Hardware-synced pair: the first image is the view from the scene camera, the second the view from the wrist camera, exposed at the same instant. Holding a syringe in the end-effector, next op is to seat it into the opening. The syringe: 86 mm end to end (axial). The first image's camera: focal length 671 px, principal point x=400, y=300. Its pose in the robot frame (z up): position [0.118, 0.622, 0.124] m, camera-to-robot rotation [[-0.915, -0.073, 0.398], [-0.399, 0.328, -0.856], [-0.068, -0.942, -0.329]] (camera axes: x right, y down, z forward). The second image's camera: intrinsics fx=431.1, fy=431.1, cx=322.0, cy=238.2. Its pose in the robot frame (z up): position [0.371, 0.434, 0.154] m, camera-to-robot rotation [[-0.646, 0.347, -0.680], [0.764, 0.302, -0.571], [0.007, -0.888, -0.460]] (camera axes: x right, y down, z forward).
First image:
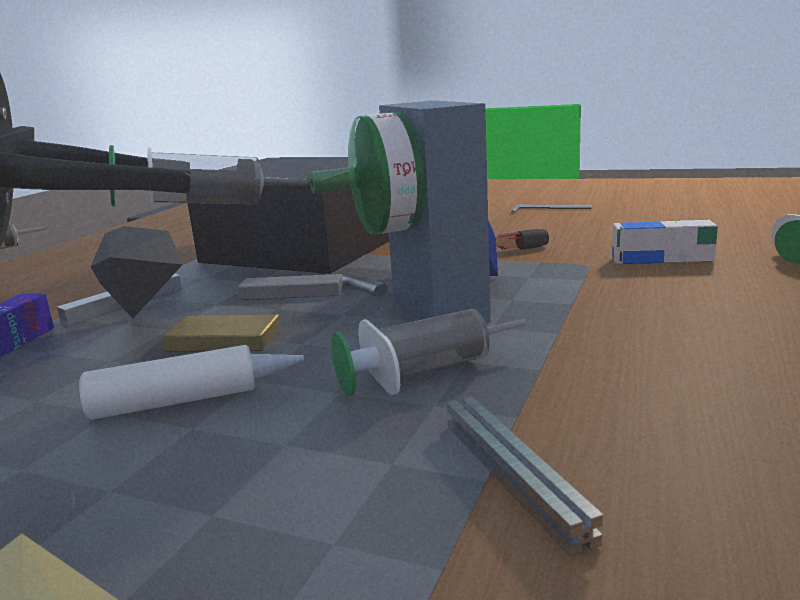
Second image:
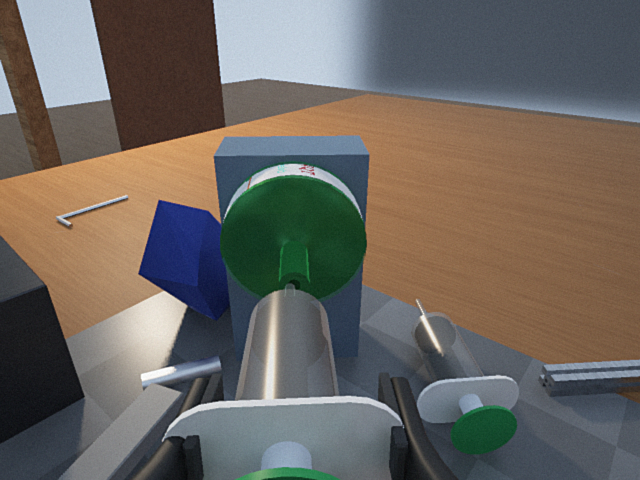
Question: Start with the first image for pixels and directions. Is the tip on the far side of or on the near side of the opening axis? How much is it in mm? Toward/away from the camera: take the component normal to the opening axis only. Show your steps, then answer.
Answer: The first image: tip at x=308, y=182, opening at x=312, y=182
The second image: tip at x=290, y=287, opening at x=294, y=285
Let g be the gap along the axis, d the offset away from the first image's camera, and s the offset downward in the first image
s ≈ -0.3 mm
In the first image it looks 1.8 mm out along the axis: 0.98 g + 0.2 d = 1.8
In the second image it looks -1.4 mm across the axis (right is positive): -0.98 d + 0.18 s = -1.4
Solving: g = 1.6 mm, d = 1.4 mm
So: 1.4 mm to the far side
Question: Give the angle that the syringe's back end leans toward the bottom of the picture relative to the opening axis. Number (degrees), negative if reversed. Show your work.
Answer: Tip at x=308, y=182
30 mm back along its center line: x=243, y=180
If it were straight, that would be at x=244, y=190
The difference has a component of 10.1 px toward the top of the picture
At about 2.23 px/mm, that's 10.1 / 2.23 = 4.5 mm
Its back end leans asin(4.5 / 30) = 9° that way, so its tip points toward the bottom of the picture
So: -9
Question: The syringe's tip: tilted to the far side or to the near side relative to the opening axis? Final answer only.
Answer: far side
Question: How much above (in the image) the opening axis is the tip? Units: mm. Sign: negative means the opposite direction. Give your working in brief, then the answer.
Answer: Tip at x=308, y=182, opening at x=312, y=182
Gap along the axis ≈ 1.5 mm
Pushed straight in, it lands at x=311, y=182
Its miss has a component of 0.7 px toward the top of the picture
Scale that way ≈ 2.16 px/mm
Offset = 0.7 / 2.16 = 0.3 mm
So: 0.3
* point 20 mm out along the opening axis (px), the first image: x=269, y=188
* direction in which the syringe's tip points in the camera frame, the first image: [0.94, -0.03, 0.35]
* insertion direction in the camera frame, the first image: [0.94, -0.17, 0.30]
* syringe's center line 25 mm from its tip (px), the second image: x=289, y=326
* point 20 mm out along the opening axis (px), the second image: x=294, y=323
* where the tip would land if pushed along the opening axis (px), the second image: x=290, y=285
